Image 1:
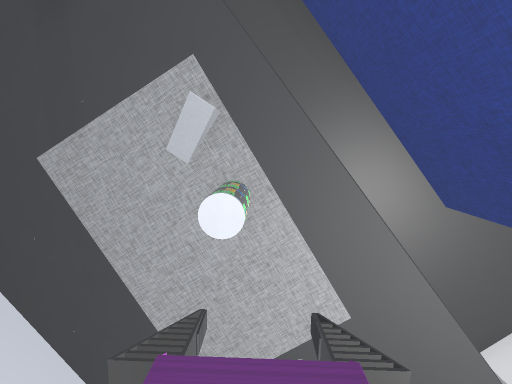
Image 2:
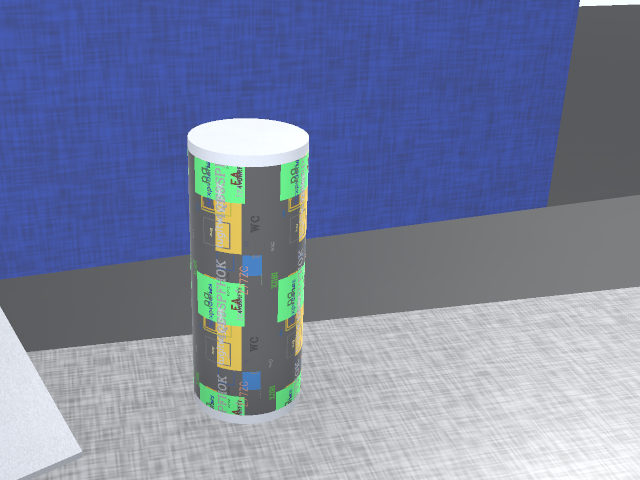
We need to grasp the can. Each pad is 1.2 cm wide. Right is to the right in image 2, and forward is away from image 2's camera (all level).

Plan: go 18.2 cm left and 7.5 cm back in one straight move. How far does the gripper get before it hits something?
All the way
